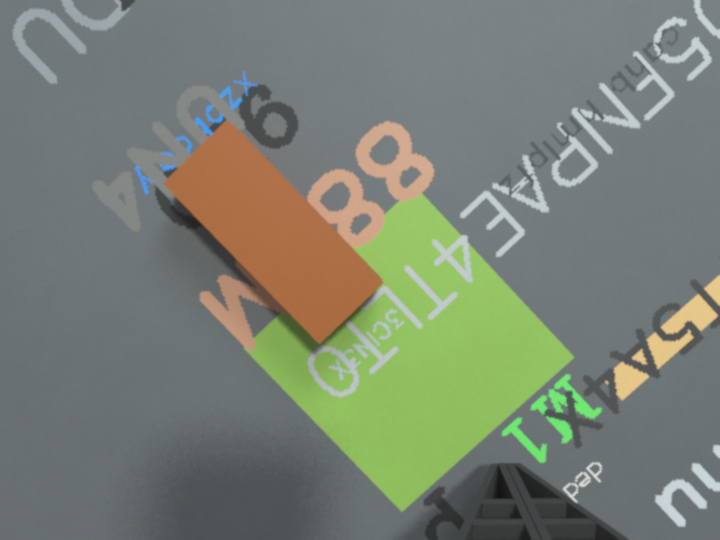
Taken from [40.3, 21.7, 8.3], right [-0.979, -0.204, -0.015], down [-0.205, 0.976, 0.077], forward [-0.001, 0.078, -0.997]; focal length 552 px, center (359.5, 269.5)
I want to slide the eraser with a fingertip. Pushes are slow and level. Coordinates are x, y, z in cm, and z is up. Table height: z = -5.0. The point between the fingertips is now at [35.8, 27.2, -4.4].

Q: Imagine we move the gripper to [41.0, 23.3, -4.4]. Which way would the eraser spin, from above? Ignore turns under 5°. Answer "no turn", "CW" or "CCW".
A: no turn

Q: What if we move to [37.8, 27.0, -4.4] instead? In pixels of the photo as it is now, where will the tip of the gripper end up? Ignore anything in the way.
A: [423, 465]

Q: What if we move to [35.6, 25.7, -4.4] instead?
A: [528, 432]

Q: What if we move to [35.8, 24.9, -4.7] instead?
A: [522, 395]
